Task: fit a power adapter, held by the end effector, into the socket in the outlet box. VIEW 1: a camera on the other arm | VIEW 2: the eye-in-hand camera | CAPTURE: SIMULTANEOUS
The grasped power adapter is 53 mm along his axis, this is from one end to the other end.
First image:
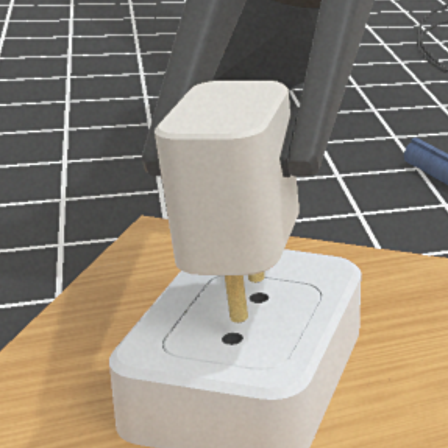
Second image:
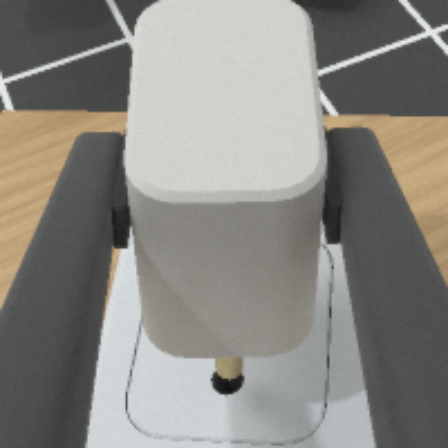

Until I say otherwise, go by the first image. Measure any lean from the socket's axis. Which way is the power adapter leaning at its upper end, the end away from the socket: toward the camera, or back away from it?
Back away from it
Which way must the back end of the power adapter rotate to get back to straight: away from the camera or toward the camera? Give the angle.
Toward the camera, 2°
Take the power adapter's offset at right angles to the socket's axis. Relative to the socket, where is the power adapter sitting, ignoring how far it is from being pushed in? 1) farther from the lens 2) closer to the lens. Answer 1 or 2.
1
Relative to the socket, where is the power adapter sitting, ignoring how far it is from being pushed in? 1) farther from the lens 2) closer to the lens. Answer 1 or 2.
1
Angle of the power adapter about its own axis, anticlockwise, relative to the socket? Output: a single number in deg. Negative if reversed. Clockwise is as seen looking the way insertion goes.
7
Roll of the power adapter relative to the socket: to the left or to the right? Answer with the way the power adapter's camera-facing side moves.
right
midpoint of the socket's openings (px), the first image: (246, 317)
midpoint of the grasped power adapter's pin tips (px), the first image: (248, 298)
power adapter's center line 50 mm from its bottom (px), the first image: (226, 115)
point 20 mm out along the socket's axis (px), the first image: (244, 250)
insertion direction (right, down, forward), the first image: [-0.07, 0.91, 0.41]
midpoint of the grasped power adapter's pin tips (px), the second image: (228, 314)
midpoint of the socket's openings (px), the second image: (234, 327)
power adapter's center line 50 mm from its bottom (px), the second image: (224, 97)
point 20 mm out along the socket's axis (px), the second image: (222, 253)
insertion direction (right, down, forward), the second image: [0.08, 0.76, 0.65]
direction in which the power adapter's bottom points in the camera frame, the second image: [0.00, 0.75, 0.66]
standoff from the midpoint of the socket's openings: 5 mm
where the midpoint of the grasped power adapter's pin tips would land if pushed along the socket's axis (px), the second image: (231, 332)
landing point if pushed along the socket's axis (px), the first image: (248, 315)
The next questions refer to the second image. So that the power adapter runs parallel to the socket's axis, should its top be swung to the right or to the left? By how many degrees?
left, 5°
